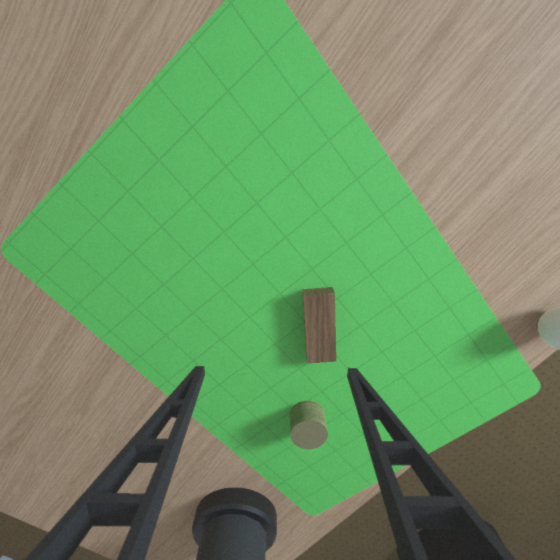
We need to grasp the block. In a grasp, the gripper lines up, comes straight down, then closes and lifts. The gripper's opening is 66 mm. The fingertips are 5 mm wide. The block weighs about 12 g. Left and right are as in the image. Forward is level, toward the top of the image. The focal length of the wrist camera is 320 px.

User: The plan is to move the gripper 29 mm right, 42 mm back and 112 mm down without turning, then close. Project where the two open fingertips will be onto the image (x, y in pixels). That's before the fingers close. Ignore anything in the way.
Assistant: (272, 330) and (351, 331)

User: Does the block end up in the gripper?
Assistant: Yes

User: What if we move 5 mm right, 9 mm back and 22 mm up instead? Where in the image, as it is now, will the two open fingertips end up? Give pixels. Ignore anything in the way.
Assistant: (206, 421) and (367, 423)

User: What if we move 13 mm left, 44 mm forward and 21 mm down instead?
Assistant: (178, 266) and (317, 268)

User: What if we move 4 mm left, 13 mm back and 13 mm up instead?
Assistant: (192, 413) and (342, 415)

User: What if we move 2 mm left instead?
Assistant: (200, 370) and (343, 372)
